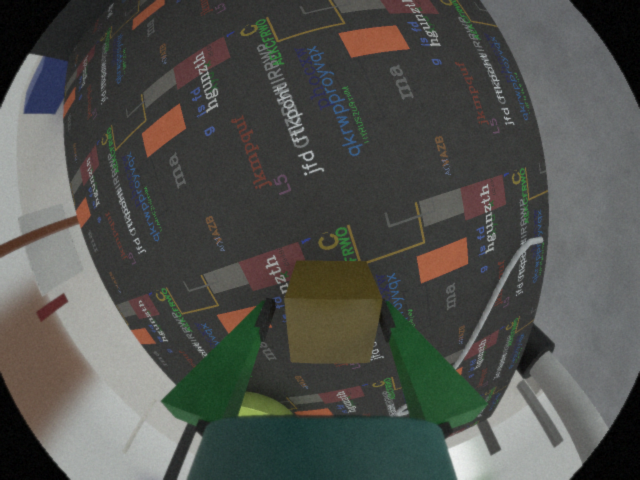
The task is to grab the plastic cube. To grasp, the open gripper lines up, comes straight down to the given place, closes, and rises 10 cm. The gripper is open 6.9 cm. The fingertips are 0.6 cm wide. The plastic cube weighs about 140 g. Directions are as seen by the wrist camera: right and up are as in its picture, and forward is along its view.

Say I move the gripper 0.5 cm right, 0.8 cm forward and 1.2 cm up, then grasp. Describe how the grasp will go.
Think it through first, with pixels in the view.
Open fingertips: (284, 285) and (379, 285)
Their height above the table: 1.7 cm
Way in: clear.
The fingers overlap it by 3.7 cm from their tips.
Width at the pads: 5.3 cm
Once gripped, the pads press on it head-on.
Weight: about 140 g
Center of mass: (331, 310), 1.5 cm horizontally from the middle of where it's gripped
The pads can hold that.
Answer: It's held firmly, and lifts cleanly.

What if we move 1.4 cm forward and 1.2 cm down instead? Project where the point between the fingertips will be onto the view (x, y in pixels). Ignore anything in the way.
(324, 314)
